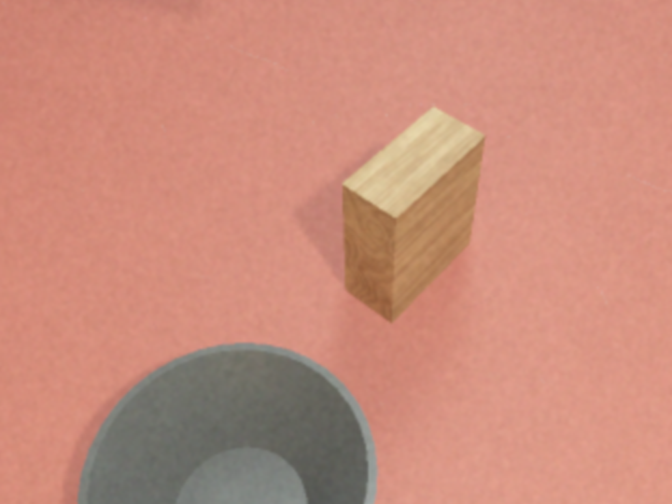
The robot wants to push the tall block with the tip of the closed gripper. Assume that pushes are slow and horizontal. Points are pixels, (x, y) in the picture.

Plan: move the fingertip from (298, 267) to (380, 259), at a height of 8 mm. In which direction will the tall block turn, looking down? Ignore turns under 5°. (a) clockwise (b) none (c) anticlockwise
c
